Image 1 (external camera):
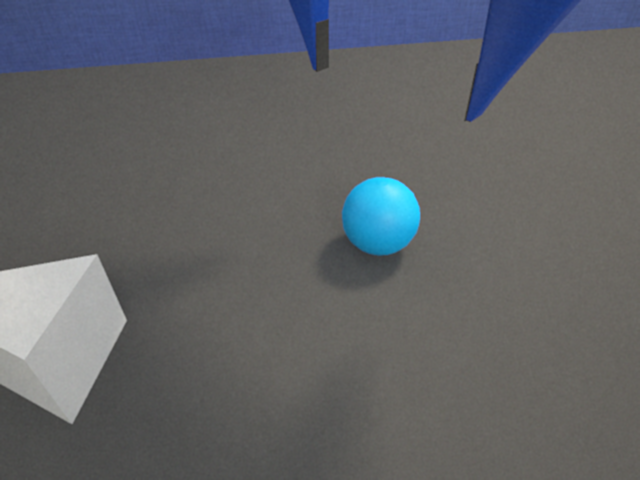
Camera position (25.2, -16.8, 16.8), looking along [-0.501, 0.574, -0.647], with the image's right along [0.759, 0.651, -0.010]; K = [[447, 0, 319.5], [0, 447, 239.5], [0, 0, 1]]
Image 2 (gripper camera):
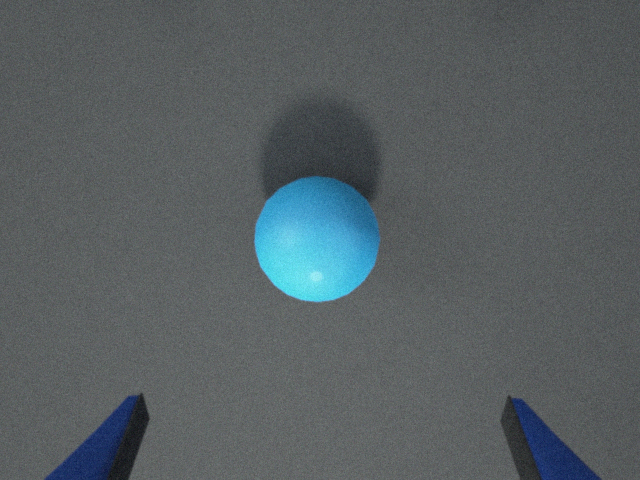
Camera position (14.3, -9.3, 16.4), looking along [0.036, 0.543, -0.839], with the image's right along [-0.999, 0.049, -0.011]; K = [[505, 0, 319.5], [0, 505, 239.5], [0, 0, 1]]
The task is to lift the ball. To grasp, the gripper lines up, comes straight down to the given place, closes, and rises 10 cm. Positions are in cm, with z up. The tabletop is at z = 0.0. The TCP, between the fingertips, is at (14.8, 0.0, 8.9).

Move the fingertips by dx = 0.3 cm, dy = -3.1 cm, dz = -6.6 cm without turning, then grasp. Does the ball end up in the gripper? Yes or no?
No

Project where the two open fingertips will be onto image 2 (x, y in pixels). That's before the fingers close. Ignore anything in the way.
(178, 159) and (444, 160)
